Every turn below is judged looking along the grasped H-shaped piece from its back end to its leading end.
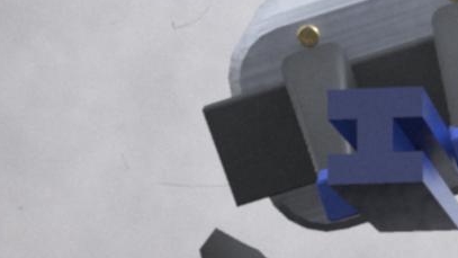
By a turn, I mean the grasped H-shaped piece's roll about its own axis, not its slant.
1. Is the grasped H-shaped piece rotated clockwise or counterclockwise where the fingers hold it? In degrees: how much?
counterclockwise, 15.6°
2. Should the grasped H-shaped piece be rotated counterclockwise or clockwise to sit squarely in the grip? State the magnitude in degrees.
clockwise, 15.6°
